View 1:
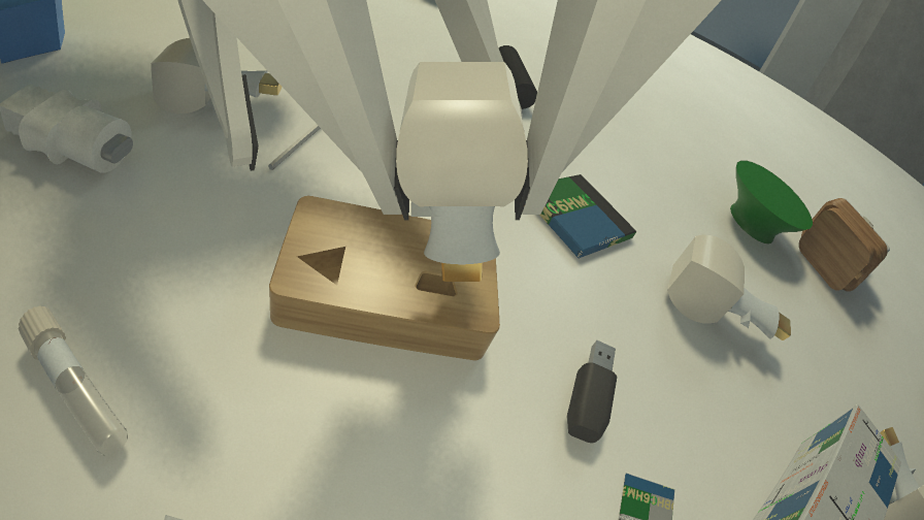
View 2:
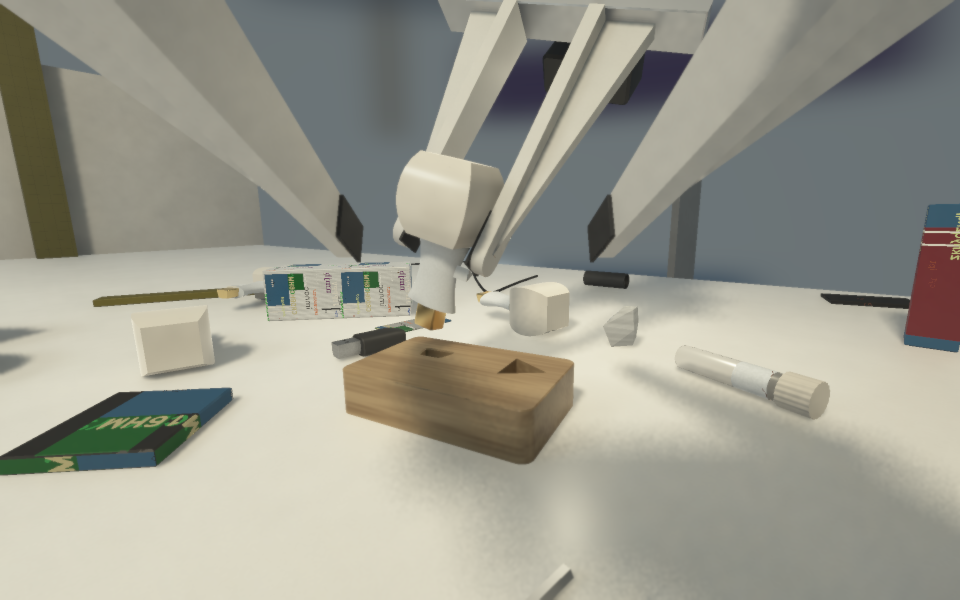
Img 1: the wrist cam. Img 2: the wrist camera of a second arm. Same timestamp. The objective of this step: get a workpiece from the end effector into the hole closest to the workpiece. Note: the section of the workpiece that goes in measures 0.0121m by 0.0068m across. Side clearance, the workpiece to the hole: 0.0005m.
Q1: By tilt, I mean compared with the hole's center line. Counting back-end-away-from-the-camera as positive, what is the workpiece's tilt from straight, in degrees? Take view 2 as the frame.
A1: -9.4 degrees

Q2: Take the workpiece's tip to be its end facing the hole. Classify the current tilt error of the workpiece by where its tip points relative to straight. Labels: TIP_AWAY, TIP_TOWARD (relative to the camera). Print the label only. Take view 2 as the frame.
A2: TIP_AWAY

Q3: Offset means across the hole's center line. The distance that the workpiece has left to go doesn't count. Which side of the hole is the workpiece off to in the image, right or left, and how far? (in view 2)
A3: Left, 2.8 mm

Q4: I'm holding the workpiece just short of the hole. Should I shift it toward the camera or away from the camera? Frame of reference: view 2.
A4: I should shift it toward the camera.

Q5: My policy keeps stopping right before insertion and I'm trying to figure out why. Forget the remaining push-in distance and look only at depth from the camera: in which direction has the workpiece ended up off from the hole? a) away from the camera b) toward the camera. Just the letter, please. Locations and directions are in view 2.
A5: a

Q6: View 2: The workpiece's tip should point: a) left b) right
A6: b
